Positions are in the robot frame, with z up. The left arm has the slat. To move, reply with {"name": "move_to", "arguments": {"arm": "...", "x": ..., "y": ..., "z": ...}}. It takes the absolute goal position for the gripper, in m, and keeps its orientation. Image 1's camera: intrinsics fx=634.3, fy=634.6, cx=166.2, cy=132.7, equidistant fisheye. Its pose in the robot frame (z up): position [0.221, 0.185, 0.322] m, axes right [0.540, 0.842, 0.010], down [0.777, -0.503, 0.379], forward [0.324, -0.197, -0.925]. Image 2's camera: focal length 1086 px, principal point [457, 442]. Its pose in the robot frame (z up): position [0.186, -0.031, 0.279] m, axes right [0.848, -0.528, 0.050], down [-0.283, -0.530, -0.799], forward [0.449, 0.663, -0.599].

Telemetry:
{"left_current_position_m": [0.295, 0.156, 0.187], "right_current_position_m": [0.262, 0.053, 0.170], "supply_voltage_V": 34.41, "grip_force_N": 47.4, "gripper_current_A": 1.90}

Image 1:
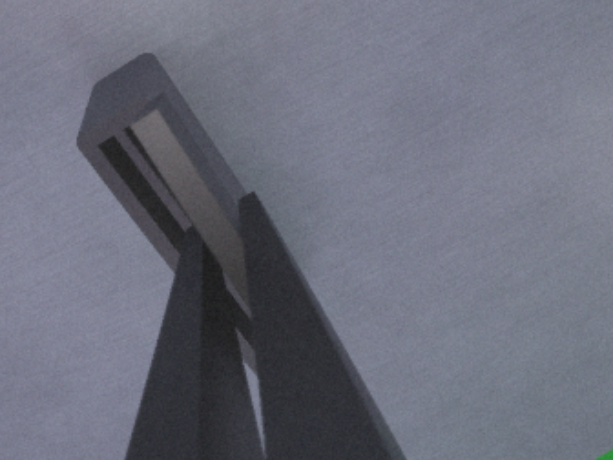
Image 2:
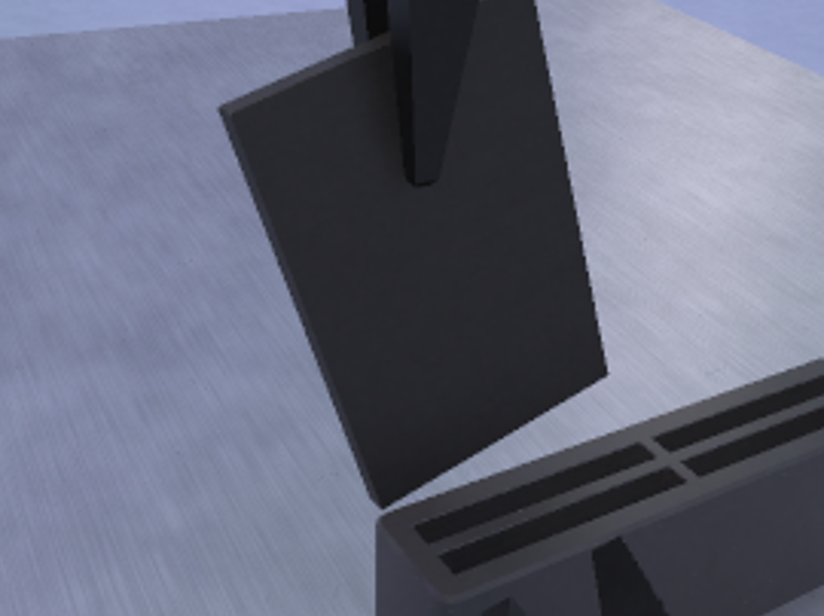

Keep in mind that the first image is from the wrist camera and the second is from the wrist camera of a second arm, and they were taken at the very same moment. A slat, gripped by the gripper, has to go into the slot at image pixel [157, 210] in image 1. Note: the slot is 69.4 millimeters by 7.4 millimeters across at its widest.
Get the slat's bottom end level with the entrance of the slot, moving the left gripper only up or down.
{"name": "move_to", "arguments": {"arm": "left", "x": 0.295, "y": 0.156, "z": 0.177}}
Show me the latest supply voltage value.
34.41 V
